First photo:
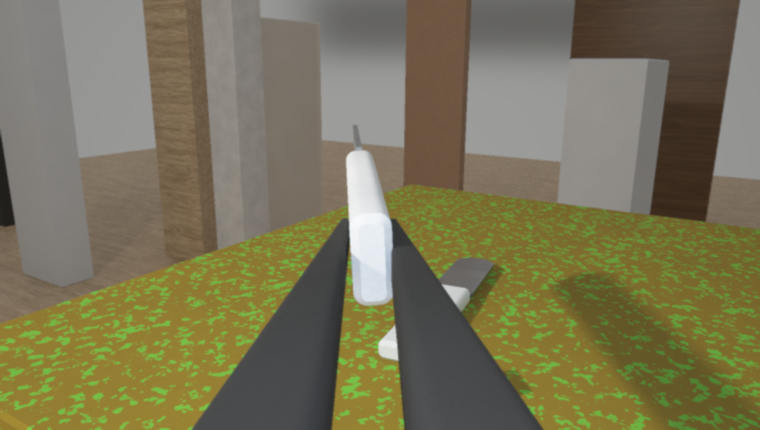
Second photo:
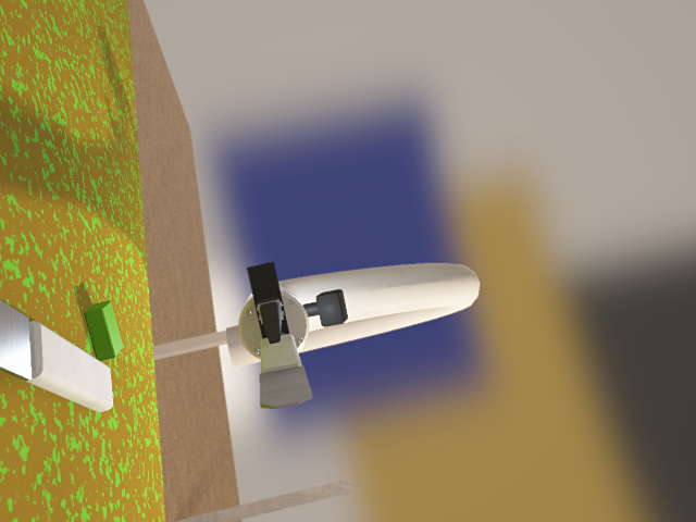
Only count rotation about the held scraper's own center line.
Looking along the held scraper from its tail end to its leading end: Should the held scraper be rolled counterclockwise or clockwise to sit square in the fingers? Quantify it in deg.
Clockwise, 3°
